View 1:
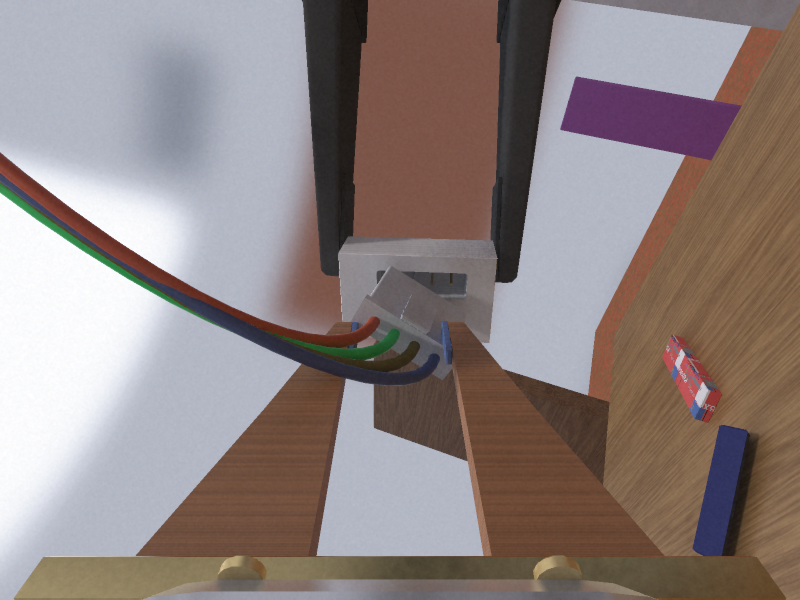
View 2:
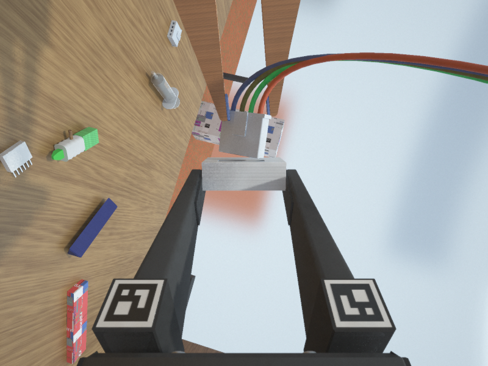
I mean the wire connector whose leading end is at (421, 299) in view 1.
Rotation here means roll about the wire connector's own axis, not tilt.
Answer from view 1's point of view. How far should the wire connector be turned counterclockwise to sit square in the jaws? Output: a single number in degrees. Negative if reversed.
+30
